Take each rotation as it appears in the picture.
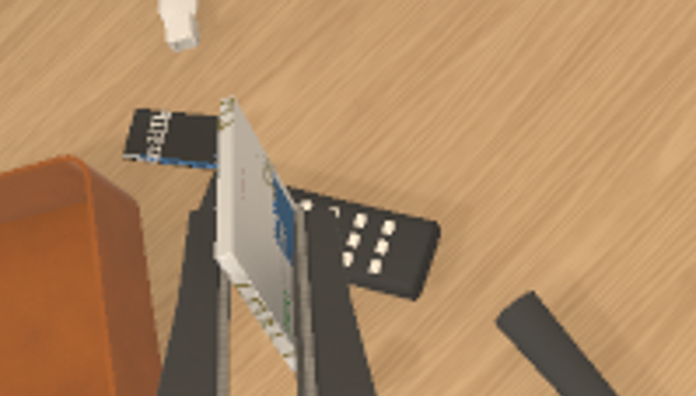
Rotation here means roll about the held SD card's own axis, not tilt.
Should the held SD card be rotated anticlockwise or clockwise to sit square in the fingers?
clockwise
